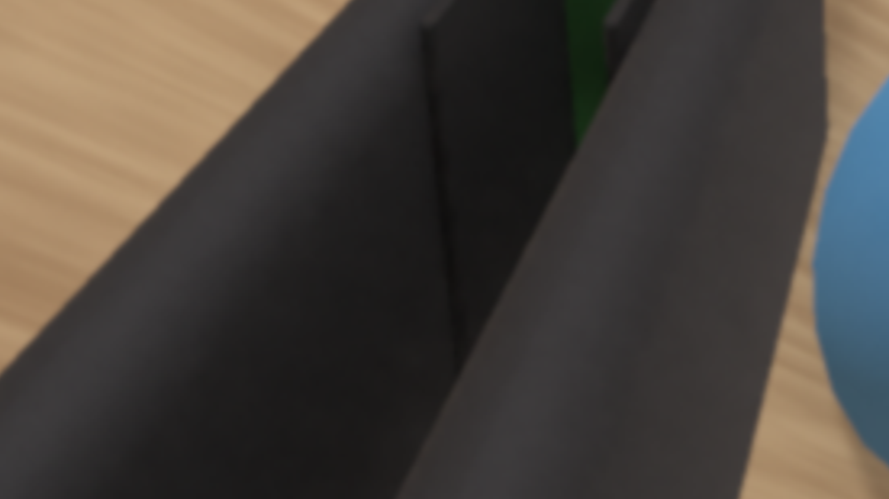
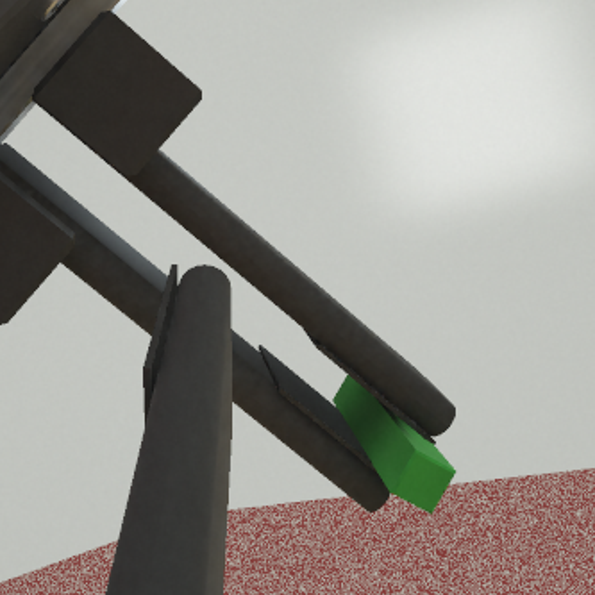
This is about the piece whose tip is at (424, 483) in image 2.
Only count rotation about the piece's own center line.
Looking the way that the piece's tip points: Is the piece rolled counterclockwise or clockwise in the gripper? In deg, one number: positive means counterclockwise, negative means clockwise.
-11

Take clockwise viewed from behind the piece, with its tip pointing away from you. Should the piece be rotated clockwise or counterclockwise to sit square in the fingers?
counterclockwise
